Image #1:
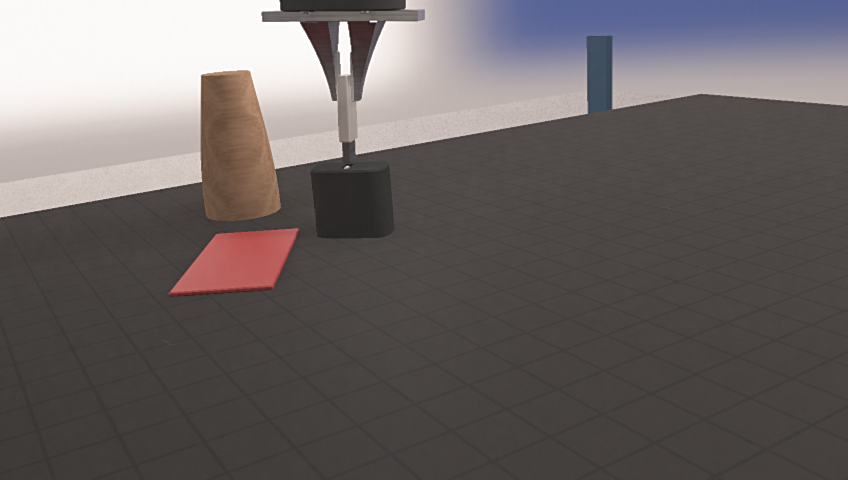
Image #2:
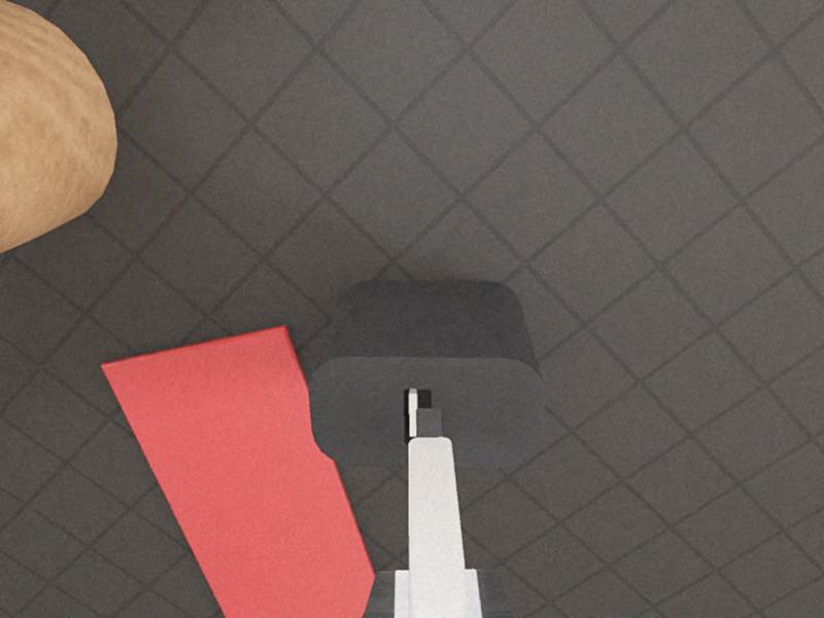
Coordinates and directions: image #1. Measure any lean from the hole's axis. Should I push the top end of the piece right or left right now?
Left
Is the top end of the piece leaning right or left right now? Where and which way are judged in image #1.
Right
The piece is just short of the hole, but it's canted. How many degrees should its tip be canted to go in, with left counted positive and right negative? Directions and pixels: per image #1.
-3°
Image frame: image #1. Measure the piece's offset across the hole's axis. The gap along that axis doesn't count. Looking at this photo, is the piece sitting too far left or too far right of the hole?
It's sitting too far right.
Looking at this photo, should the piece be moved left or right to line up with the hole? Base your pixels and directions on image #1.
It should be moved left.
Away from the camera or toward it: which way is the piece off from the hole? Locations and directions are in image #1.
toward
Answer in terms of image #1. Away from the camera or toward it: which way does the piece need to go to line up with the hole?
away
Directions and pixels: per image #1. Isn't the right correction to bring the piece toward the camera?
No
